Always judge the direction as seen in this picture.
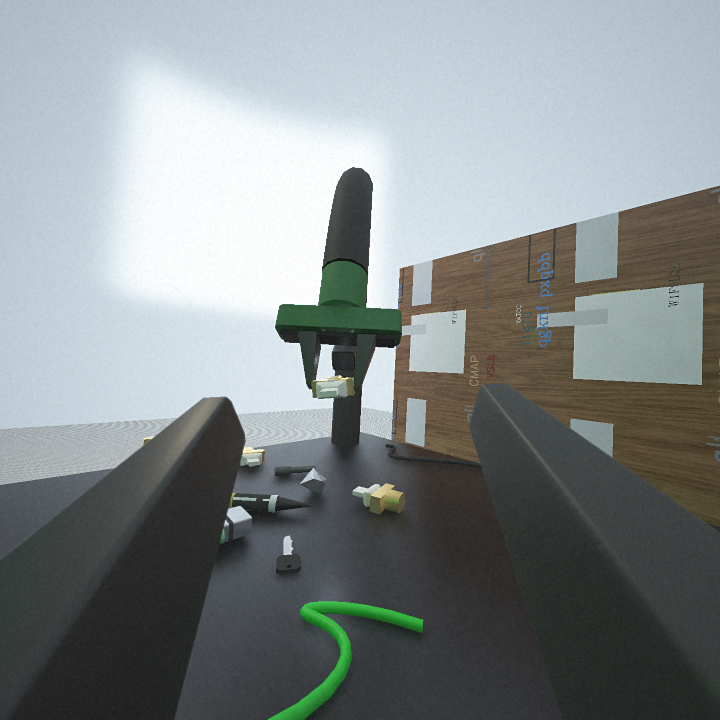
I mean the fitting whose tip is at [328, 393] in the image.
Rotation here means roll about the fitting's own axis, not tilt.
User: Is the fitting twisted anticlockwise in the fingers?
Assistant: yes
